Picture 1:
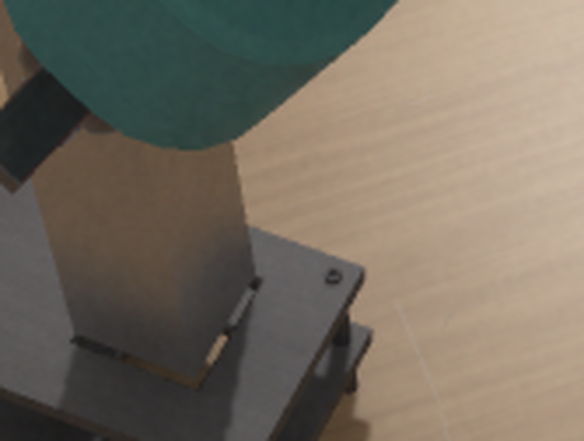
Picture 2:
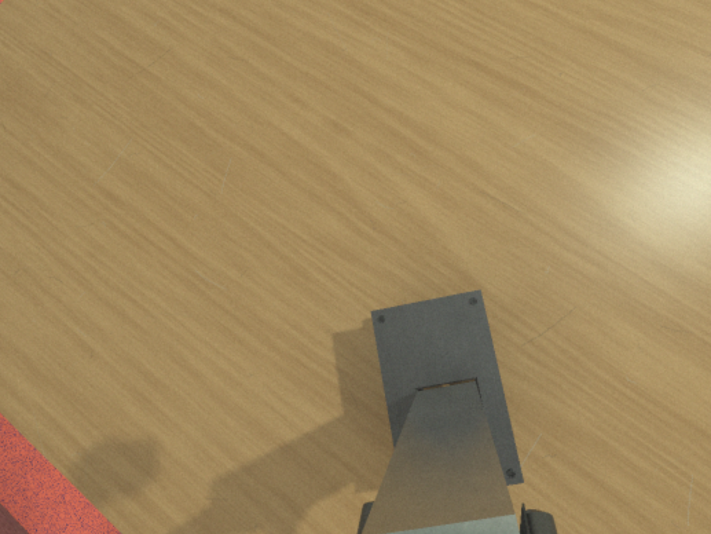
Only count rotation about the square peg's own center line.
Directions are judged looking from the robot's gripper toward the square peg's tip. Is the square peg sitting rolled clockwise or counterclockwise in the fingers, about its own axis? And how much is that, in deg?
11° counterclockwise
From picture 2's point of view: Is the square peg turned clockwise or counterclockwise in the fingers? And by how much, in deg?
11° counterclockwise
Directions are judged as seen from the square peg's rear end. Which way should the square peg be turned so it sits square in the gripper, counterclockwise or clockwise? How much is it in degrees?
11° clockwise
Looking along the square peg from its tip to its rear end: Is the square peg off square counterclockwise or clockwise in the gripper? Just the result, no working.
Clockwise
